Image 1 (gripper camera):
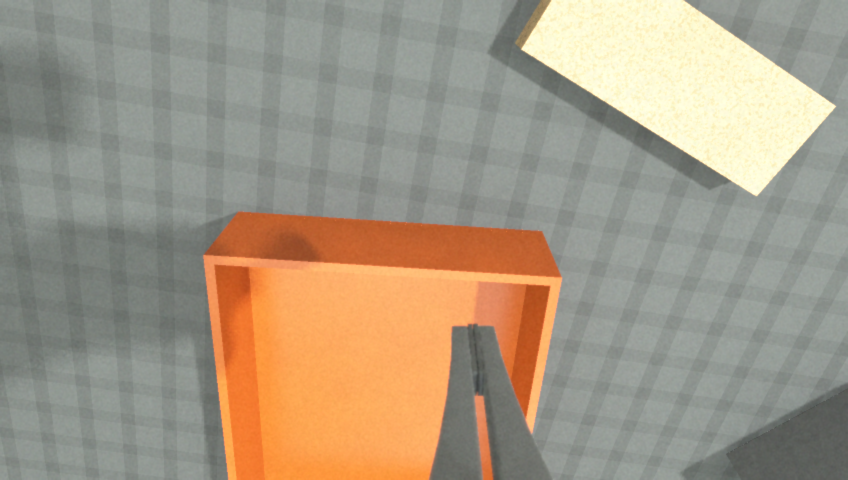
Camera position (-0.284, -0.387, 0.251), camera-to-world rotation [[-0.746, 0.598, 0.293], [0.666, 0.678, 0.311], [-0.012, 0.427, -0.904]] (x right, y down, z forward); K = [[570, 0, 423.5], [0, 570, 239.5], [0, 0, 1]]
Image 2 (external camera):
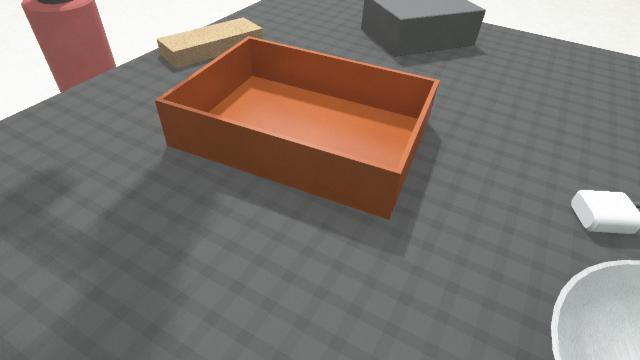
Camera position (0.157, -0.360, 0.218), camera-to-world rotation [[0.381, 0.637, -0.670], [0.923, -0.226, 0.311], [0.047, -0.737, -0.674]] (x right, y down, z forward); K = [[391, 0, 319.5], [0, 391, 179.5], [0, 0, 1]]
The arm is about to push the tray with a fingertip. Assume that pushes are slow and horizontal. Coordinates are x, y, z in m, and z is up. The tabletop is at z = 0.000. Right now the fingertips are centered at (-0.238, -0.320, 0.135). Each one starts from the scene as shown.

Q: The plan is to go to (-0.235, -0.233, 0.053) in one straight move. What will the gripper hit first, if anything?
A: Nothing

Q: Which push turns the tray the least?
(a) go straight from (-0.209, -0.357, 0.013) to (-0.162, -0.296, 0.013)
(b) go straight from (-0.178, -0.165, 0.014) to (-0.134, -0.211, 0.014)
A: (a)

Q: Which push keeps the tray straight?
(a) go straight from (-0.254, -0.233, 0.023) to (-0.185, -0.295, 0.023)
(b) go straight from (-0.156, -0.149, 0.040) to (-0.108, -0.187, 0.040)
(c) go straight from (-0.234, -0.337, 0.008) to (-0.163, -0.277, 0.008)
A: (c)
